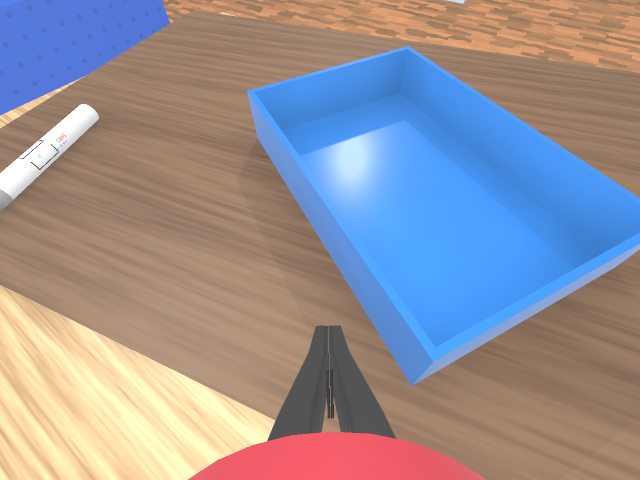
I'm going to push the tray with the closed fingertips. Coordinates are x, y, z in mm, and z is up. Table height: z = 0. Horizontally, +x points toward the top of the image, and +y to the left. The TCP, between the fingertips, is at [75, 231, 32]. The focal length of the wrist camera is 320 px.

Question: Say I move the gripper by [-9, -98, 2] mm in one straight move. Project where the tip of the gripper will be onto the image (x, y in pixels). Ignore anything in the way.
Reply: [589, 366]

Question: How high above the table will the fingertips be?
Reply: 34 mm

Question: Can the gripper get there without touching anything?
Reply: No
